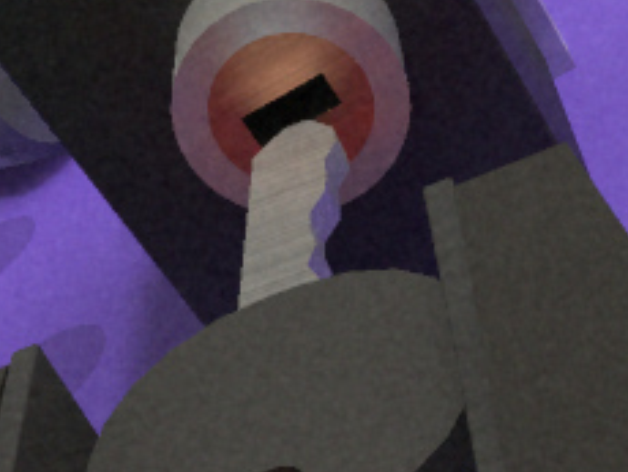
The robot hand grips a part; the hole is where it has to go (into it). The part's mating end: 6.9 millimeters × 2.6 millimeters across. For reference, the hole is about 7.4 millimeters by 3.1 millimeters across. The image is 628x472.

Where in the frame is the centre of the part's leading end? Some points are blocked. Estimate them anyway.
(303, 137)
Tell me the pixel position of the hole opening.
(291, 110)
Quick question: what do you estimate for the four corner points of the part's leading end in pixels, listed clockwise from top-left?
(283, 128), (308, 119), (322, 146), (297, 156)
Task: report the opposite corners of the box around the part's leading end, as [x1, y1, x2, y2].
[283, 119, 322, 156]
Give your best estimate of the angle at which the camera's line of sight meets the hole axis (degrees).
25
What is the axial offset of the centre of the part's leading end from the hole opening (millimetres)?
1.8
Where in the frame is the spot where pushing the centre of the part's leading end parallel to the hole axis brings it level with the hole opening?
(302, 127)
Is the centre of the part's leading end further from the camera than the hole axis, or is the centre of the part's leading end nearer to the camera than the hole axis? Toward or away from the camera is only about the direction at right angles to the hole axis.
further
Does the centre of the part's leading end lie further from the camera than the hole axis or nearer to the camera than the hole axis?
further
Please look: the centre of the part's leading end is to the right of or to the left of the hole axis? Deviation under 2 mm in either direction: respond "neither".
neither
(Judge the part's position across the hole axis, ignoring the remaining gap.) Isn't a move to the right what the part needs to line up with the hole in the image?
No
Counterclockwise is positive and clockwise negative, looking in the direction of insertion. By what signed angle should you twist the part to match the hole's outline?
+7°
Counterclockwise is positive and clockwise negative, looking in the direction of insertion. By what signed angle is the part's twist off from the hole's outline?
-7°
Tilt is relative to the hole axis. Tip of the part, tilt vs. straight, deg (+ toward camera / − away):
2°
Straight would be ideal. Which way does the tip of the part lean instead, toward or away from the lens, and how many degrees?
Toward the lens, 2°
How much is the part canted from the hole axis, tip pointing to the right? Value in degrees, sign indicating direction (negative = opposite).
3
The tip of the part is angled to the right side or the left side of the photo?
It is angled to the right side.
